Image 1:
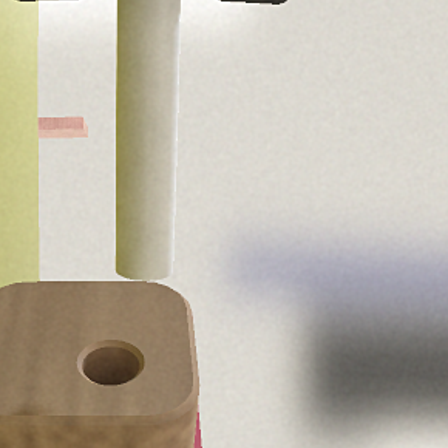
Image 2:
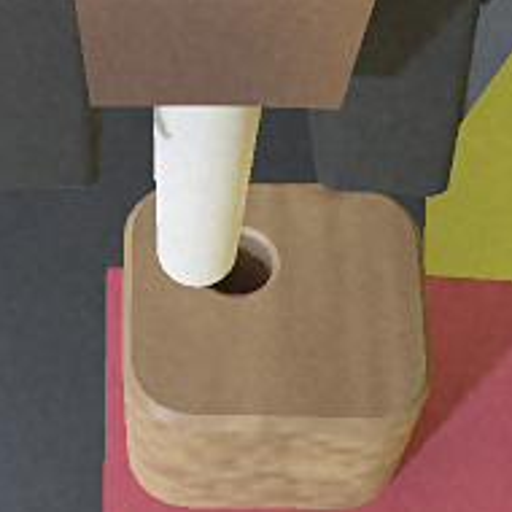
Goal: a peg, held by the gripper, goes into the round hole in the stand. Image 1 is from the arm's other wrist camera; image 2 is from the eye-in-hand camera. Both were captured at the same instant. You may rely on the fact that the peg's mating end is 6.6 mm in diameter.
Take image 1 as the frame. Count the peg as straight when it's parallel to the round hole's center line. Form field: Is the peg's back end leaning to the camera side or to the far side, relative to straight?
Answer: The back end leans 14° to the far side.

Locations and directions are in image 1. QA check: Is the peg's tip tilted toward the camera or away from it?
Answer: The tip is tilted 14° toward the camera.

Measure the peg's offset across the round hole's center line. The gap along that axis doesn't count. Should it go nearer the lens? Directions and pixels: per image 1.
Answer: Yes

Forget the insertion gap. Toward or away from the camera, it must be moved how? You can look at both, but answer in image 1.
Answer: Toward the camera
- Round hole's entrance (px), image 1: (110, 361)
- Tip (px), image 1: (144, 270)
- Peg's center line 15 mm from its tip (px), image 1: (146, 141)
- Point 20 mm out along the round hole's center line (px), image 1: (108, 216)
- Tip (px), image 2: (197, 250)
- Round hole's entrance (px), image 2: (236, 261)
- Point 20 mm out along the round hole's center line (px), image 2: (248, 137)
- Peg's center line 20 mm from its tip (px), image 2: (202, 170)
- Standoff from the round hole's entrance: 9.8 mm
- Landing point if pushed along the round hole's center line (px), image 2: (194, 304)
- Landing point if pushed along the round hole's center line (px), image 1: (142, 335)
